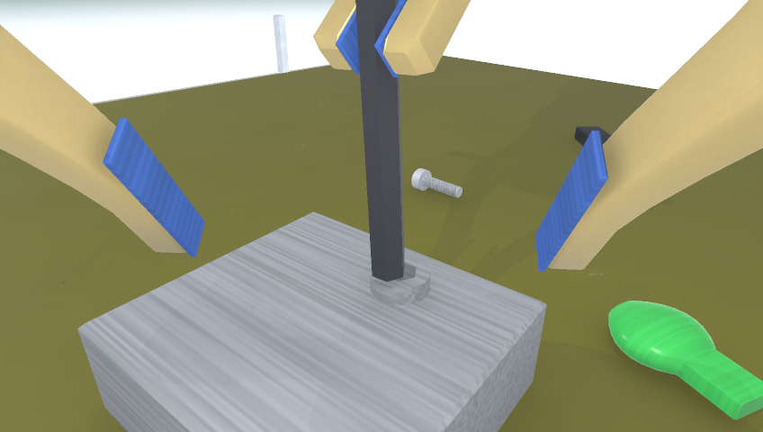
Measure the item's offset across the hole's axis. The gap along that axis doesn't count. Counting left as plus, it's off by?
3 mm
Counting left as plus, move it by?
-3 mm
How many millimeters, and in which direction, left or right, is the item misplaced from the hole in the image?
3 mm, left
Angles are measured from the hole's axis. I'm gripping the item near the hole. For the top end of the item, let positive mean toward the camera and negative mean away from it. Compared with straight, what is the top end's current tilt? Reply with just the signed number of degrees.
-2
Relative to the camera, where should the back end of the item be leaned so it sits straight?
Toward the camera
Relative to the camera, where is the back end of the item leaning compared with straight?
Away from the camera
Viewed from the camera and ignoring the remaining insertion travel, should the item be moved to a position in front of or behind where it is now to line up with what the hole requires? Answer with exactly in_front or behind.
behind
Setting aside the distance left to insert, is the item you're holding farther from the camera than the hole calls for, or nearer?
Nearer
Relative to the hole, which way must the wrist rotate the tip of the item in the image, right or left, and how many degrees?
Left, 3 degrees
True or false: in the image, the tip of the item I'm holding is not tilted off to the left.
True
